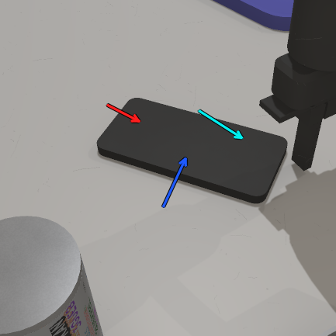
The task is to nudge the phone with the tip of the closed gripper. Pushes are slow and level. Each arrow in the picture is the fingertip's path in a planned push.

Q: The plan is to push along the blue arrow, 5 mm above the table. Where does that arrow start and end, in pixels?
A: From (163, 206) to (185, 158)

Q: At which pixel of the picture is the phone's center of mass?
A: (191, 146)

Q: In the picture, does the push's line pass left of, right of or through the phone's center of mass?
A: Through it

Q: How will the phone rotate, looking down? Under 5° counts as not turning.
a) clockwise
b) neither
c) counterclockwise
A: b
